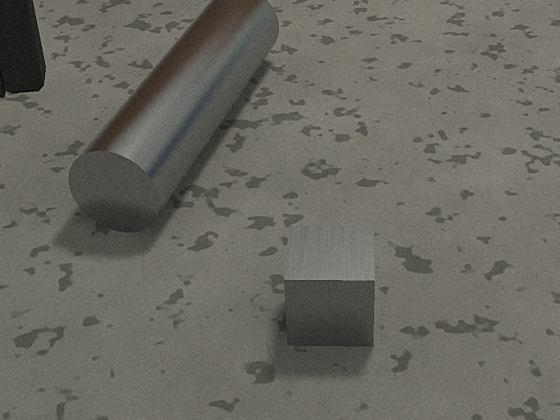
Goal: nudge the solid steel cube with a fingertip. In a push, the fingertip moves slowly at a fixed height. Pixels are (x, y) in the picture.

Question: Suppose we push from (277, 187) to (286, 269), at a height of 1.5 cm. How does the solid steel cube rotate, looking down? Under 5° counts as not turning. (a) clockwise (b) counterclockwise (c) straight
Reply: b
